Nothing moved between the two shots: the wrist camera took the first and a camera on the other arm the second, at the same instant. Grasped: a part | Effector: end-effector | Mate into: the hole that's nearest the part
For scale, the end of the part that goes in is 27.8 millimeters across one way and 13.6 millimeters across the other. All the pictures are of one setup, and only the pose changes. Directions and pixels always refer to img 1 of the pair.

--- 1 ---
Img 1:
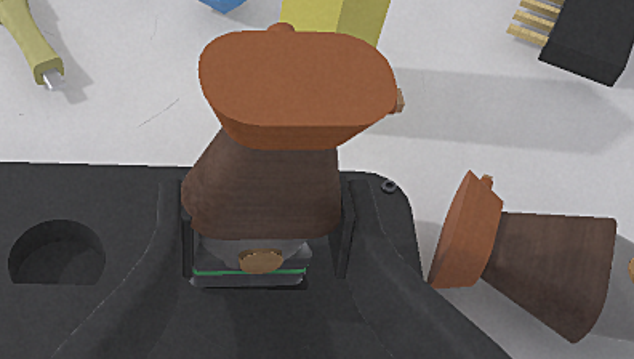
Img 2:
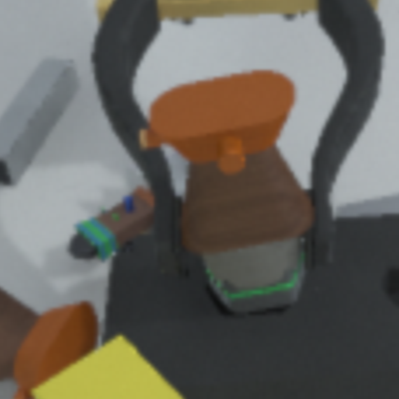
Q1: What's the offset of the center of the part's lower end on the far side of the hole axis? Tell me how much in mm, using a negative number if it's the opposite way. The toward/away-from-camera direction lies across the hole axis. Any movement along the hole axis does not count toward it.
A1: -1
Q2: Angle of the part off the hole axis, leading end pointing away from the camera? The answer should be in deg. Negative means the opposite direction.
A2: -1
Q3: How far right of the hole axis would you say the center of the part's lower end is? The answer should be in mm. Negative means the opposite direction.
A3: -2

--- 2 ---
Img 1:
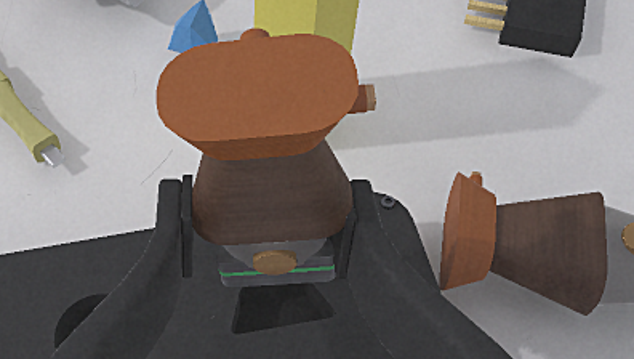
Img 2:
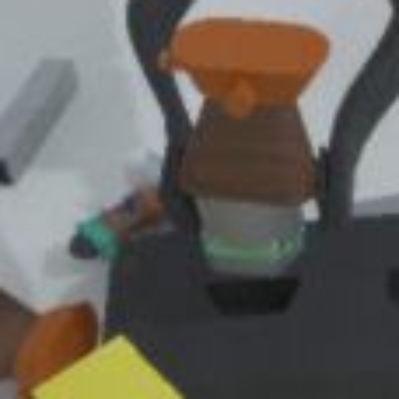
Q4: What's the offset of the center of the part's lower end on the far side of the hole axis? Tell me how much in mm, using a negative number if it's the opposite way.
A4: 3
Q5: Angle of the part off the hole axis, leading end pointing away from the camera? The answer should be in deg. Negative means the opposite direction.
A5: 2
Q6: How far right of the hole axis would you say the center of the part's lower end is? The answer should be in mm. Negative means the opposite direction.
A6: -1
